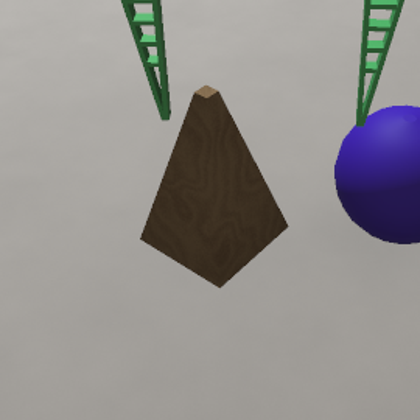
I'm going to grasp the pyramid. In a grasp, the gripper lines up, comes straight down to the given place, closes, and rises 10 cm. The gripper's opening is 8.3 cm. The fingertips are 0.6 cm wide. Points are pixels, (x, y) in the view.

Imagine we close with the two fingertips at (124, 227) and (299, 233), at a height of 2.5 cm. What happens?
It slips out as the fingers close.
